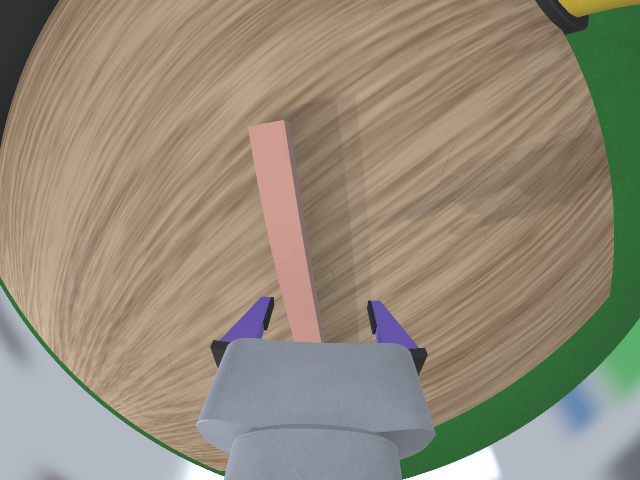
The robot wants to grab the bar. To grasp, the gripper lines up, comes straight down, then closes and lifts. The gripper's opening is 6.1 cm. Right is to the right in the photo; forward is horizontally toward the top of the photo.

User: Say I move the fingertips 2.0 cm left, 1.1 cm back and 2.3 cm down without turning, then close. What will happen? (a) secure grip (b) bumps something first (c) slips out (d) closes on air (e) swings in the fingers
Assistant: d

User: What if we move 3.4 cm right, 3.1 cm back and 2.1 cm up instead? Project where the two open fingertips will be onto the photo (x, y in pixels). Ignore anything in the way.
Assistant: (324, 359) and (414, 356)

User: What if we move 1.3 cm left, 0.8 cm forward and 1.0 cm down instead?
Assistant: (257, 282) and (347, 286)
